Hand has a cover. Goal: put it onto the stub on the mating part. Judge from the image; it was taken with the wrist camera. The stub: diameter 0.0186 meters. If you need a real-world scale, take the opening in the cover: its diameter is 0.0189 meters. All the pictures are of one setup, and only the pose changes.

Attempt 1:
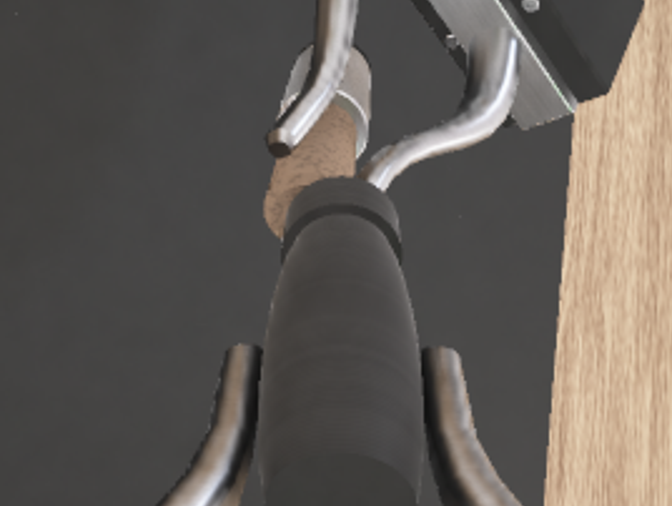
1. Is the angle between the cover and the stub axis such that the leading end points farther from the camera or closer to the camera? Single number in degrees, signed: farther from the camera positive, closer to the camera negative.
+1
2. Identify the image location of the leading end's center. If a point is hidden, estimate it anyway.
(341, 225)
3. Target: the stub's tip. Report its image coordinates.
(306, 216)
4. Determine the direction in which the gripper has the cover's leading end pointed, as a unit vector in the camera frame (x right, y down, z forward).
[0.04, -0.47, 0.88]

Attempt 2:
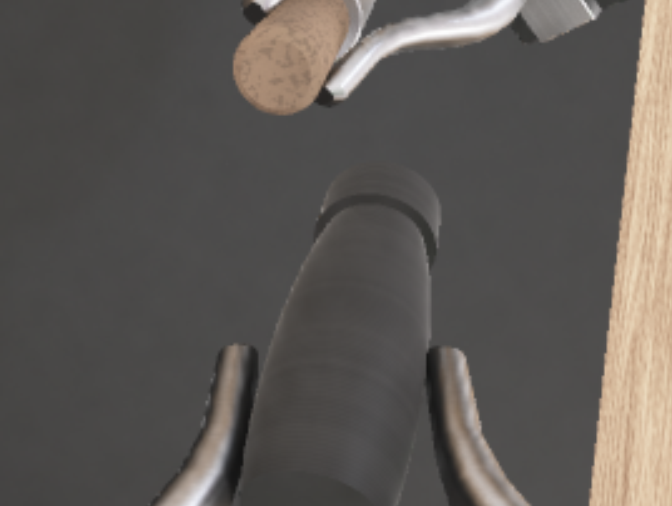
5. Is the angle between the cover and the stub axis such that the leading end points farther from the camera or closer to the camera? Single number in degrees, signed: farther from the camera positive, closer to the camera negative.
-6
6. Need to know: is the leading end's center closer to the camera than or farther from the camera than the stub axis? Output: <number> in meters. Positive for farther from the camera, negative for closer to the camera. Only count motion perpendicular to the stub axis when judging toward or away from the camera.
+0.016
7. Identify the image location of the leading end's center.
(382, 210)
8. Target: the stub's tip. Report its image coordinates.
(275, 74)
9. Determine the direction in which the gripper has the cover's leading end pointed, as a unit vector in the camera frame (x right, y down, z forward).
[0.20, -0.55, 0.81]

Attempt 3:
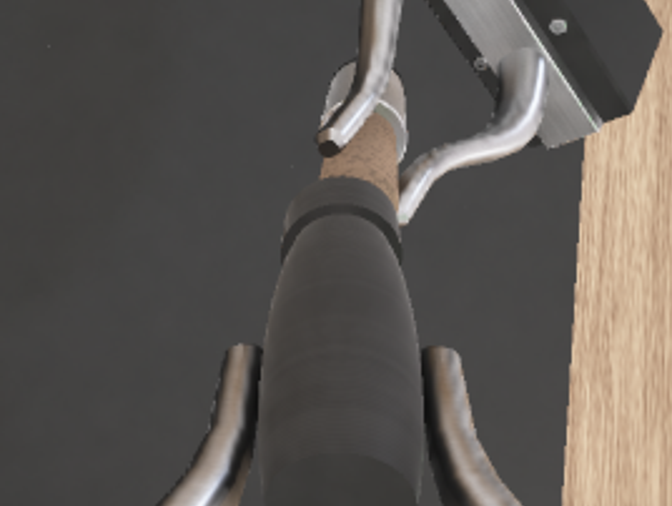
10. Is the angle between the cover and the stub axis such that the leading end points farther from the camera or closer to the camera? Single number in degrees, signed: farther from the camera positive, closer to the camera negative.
-3
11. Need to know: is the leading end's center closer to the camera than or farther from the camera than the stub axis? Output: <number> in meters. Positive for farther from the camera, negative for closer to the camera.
-0.001
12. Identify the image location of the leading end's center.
(341, 225)
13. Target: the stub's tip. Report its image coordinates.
(356, 209)
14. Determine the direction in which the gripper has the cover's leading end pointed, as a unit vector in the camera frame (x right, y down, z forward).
[0.04, -0.47, 0.88]

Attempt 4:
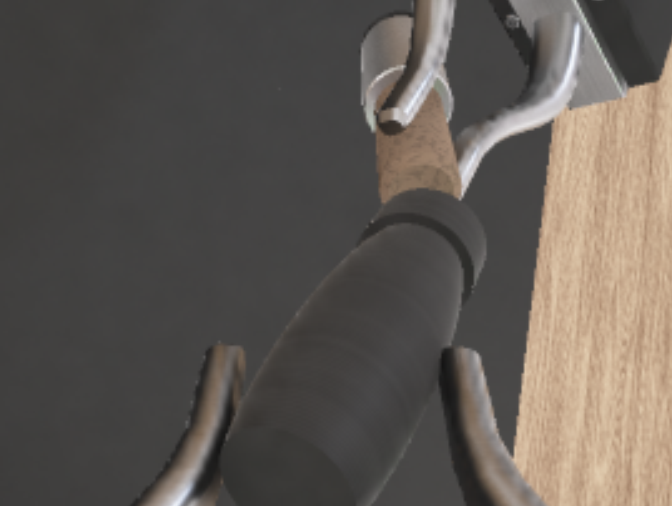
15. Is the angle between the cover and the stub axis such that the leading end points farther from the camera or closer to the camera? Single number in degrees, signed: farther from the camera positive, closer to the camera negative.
+10
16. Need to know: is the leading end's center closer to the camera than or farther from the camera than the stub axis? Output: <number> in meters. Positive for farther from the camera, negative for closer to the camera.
0.000
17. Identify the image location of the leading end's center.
(429, 240)
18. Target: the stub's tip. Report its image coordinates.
(421, 192)
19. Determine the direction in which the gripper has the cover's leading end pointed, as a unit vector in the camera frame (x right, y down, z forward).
[0.39, -0.40, 0.83]
